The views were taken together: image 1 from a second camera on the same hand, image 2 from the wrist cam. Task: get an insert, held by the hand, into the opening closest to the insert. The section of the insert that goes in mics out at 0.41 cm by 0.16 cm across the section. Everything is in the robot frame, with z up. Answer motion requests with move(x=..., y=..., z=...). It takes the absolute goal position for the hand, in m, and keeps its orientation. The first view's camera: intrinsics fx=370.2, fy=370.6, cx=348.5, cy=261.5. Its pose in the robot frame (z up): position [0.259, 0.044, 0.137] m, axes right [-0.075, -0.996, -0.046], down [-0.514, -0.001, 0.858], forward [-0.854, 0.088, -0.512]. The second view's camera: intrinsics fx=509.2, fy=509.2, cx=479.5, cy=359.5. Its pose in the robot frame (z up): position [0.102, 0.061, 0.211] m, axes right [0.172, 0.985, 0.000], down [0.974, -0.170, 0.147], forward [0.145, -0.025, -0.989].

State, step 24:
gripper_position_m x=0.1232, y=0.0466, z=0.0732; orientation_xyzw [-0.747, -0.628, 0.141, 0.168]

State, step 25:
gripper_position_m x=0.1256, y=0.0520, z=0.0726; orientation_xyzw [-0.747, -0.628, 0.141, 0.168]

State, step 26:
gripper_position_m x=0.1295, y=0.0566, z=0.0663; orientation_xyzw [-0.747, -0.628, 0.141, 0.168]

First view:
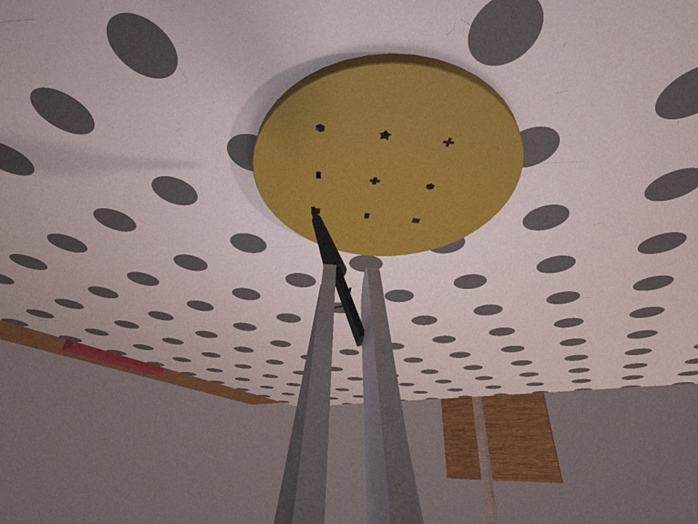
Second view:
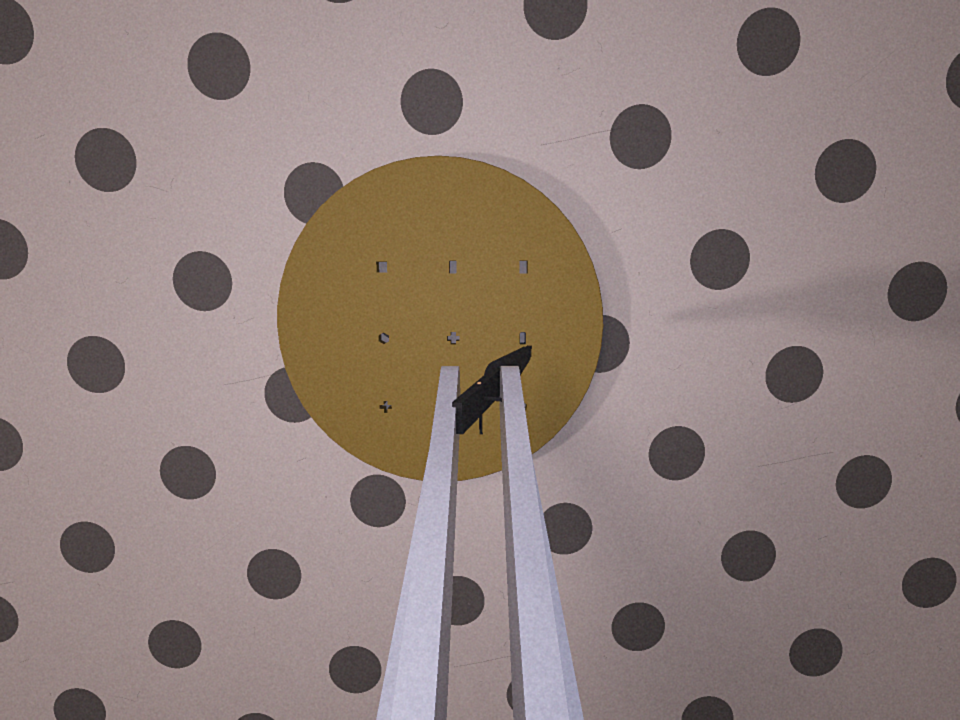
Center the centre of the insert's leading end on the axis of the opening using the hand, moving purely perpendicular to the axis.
move(x=0.1275, y=0.0564, z=0.0663)
